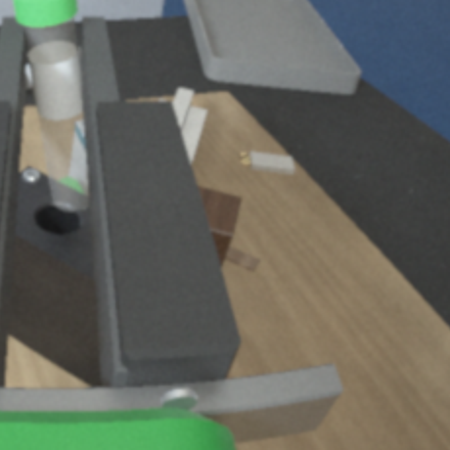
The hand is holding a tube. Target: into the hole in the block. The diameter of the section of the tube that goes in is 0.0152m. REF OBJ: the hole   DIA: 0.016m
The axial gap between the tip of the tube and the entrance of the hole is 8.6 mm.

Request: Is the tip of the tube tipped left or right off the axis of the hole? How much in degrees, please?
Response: right, 12°
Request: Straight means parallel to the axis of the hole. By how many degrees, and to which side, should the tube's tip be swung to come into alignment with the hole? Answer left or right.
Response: 12 degrees, left
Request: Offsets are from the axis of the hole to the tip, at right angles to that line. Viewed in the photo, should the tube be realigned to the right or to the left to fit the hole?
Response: Left
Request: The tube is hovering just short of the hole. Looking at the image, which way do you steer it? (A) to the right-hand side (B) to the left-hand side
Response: B
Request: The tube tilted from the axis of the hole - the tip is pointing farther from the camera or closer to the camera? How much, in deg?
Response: farther, 2°
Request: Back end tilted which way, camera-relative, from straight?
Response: Toward the camera.
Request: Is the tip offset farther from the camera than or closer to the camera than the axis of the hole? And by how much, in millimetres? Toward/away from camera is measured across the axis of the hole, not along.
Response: farther, 2 mm
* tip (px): (75, 198)
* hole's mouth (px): (58, 217)
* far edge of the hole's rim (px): (60, 203)
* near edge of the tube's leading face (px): (73, 211)
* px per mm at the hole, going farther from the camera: 1.8
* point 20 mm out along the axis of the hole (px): (63, 173)
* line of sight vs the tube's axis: 50°
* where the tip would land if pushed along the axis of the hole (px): (72, 216)
